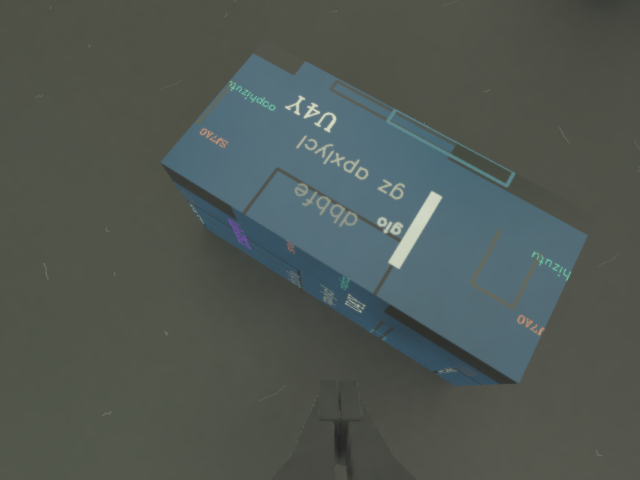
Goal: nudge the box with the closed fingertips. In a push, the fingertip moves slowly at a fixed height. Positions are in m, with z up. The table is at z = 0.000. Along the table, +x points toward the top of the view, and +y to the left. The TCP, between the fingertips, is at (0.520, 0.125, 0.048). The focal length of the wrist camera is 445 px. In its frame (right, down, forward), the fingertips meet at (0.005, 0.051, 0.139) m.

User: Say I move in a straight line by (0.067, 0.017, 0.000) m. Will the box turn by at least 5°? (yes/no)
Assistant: yes
